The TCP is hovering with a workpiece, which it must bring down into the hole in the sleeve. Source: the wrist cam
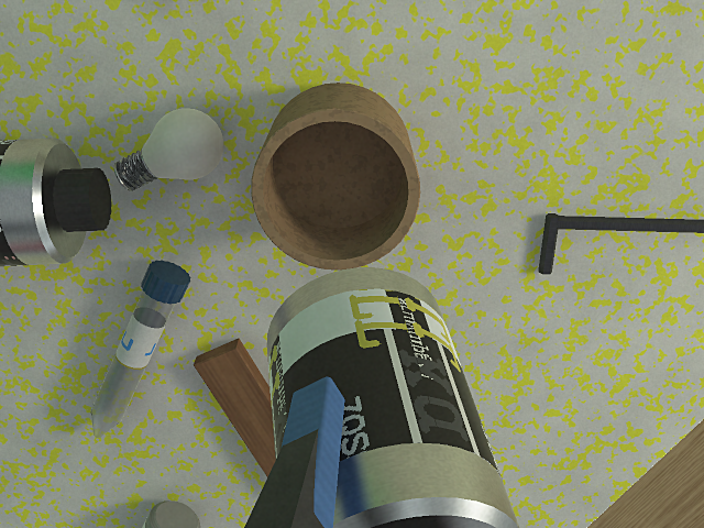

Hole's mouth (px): [335, 193]
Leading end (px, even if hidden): [354, 331]
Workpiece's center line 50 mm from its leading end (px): [392, 505]
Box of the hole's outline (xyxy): [263, 121, 408, 259]
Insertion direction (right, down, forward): [-0.01, -0.39, 0.92]
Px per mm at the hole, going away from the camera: 3.0
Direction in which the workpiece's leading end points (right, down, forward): [-0.15, -0.60, 0.79]
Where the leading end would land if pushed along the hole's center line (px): [355, 239]
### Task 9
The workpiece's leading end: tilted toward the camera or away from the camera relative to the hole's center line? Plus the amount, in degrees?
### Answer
Toward, 14 deg
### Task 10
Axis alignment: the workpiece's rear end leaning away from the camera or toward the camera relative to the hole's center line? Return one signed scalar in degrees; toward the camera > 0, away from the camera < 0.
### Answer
-14
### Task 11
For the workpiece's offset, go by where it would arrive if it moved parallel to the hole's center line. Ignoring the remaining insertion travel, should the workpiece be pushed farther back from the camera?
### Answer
No.
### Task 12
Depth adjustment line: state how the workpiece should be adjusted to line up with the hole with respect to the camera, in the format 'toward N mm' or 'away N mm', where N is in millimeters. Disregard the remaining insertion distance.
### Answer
toward 15.4 mm
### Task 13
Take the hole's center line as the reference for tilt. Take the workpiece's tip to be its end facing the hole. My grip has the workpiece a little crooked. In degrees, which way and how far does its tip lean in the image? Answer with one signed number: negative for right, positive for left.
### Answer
9°
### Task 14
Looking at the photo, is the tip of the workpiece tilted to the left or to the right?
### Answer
To the left.
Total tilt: 16 deg
